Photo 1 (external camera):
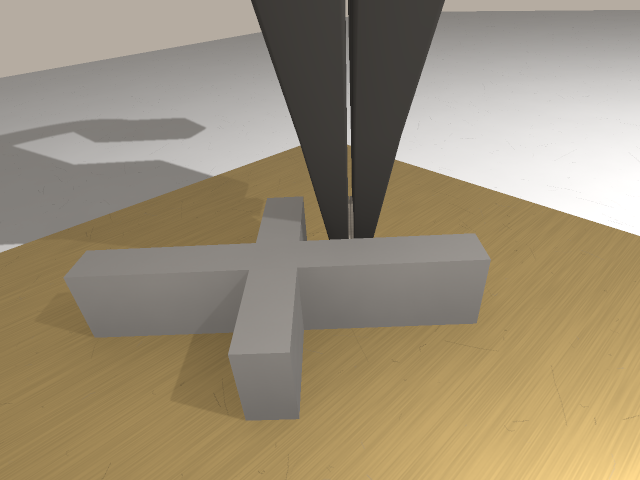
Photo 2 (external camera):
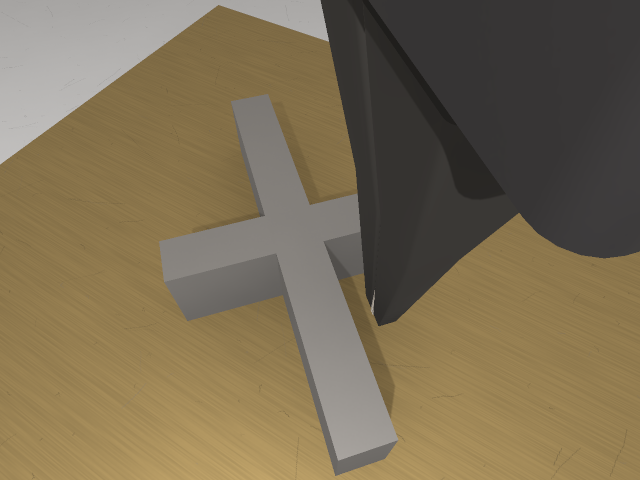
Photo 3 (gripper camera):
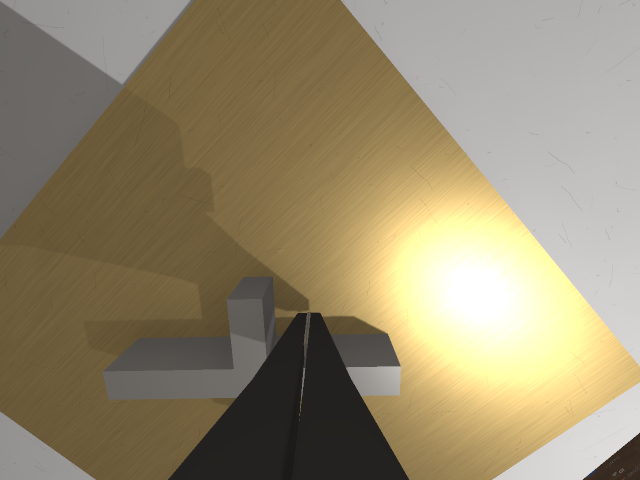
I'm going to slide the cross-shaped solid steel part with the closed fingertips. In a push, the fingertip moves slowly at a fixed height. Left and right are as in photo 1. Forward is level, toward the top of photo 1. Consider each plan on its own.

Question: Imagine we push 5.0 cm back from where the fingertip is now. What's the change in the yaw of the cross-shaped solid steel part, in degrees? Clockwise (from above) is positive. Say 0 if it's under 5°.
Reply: 27

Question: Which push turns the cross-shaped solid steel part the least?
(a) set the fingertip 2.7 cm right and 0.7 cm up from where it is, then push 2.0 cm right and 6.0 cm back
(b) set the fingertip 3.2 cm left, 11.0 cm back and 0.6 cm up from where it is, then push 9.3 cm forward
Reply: (b)

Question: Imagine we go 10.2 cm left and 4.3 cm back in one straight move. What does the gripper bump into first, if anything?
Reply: The cross-shaped solid steel part

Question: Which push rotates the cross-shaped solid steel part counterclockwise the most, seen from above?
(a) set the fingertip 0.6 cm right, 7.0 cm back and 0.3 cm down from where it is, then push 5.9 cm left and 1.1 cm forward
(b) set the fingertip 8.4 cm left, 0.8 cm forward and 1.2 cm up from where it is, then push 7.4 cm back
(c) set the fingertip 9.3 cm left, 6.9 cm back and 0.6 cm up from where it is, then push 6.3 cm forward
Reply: (b)

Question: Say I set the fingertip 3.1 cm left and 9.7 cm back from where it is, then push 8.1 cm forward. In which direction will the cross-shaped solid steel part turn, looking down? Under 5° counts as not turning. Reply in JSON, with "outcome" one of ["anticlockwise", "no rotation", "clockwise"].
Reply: {"outcome": "no rotation"}

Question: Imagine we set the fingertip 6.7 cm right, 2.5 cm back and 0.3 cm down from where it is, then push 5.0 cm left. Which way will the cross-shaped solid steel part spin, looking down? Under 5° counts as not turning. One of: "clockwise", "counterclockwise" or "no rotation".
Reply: no rotation

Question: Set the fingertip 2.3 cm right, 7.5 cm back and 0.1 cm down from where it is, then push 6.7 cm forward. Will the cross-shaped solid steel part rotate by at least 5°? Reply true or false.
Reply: true

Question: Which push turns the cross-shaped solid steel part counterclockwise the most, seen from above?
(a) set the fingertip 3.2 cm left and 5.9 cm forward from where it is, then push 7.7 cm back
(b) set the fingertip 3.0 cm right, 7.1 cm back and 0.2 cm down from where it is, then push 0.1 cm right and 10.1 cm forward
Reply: (b)

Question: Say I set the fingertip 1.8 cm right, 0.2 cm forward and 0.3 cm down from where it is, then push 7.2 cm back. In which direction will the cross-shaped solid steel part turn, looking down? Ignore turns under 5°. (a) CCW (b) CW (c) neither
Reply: b
